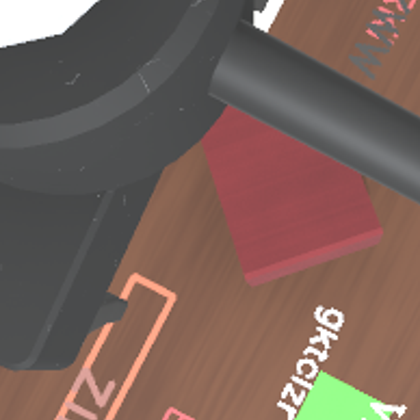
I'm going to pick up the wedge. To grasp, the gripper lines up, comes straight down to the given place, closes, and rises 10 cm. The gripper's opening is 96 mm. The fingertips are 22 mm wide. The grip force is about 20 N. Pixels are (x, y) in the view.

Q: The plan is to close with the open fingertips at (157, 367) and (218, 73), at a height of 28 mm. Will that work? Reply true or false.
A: false
